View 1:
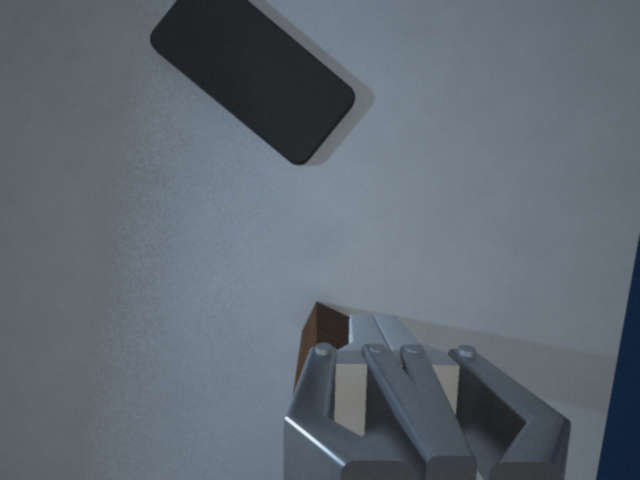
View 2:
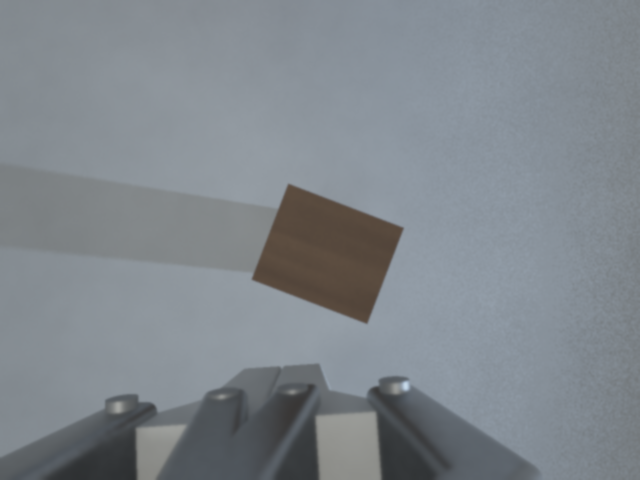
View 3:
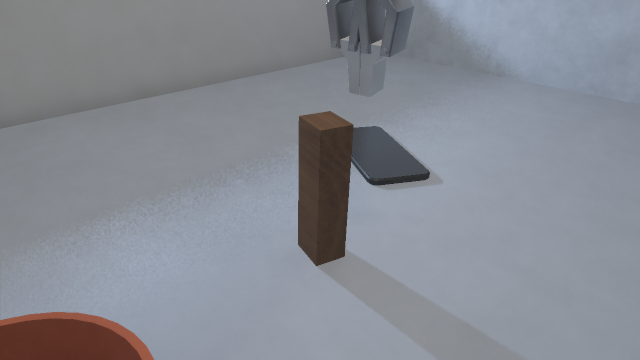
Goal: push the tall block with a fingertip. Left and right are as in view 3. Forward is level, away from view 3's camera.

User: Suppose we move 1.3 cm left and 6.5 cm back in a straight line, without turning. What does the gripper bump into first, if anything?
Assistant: Nothing
